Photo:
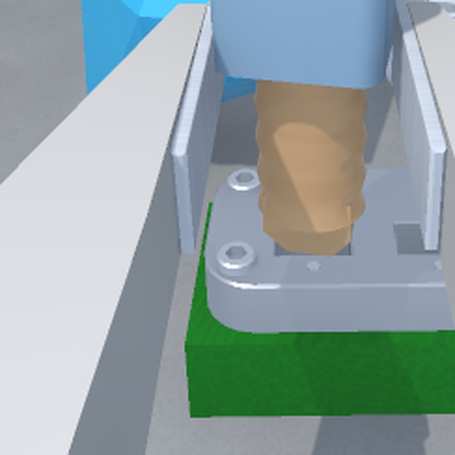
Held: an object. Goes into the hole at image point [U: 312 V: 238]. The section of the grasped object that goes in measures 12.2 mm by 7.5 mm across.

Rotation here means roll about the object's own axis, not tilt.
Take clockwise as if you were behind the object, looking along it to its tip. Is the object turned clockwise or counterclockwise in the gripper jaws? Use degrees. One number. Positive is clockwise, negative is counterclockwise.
+12
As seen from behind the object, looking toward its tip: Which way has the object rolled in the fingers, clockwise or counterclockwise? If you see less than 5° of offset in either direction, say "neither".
clockwise
